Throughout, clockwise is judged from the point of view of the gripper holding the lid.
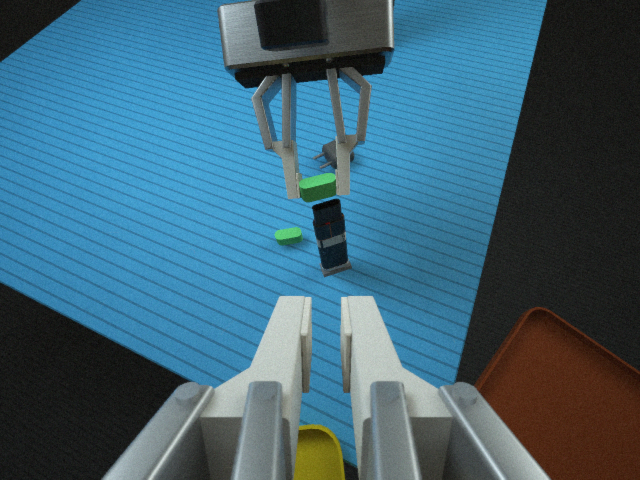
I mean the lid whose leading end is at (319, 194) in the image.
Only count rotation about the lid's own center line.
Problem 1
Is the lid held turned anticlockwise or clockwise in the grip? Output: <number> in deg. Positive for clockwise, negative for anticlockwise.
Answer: -15
